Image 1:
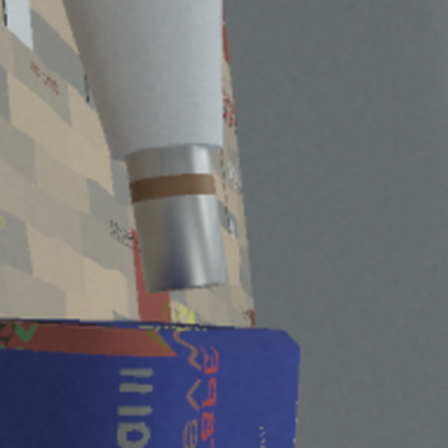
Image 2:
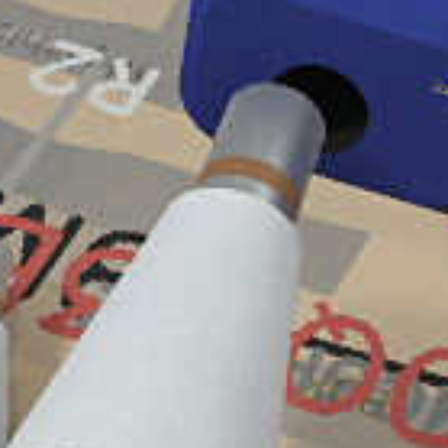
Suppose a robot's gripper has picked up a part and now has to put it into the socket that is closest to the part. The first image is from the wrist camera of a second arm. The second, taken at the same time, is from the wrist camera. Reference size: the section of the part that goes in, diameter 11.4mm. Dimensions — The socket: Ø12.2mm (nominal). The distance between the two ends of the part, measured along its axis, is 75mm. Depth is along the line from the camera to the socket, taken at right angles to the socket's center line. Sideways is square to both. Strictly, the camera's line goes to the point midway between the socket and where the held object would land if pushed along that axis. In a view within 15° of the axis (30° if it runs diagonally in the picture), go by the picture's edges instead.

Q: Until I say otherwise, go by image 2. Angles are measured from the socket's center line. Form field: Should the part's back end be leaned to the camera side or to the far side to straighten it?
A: The back end should be leaned 10° to the camera side.
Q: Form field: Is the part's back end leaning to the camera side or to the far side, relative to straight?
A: The back end leans 10° to the far side.
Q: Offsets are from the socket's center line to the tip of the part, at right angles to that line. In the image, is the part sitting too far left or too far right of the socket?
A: Left
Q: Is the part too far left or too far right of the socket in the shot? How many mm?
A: Left, 3.6 mm
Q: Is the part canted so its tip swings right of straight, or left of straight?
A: Left
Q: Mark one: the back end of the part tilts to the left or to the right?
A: right
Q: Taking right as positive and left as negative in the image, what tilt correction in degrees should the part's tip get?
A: 5°
